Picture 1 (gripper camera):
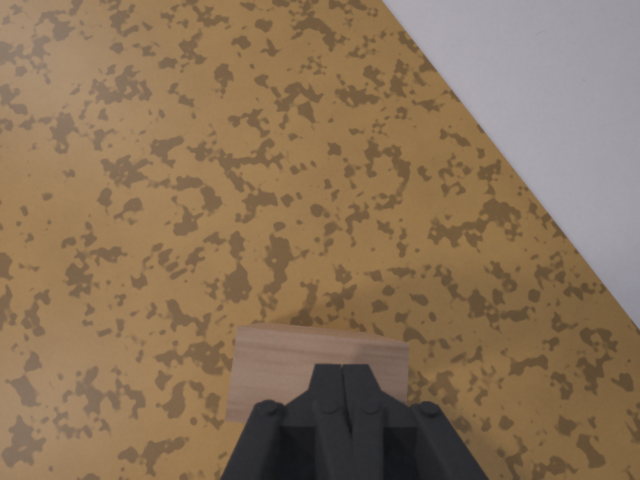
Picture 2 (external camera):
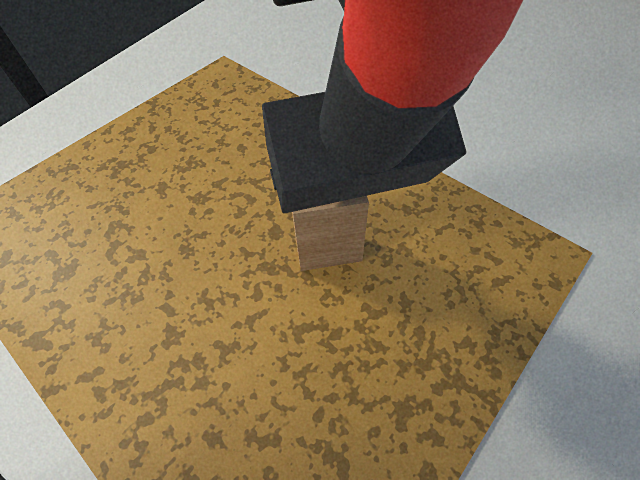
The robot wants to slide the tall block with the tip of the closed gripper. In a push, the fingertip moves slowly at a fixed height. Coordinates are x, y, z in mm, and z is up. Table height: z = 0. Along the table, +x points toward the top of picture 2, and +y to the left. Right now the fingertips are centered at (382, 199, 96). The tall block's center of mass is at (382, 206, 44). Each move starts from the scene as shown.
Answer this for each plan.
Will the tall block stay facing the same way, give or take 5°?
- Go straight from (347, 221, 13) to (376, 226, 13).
No.
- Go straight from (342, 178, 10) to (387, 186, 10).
No.
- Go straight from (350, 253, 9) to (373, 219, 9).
Yes.
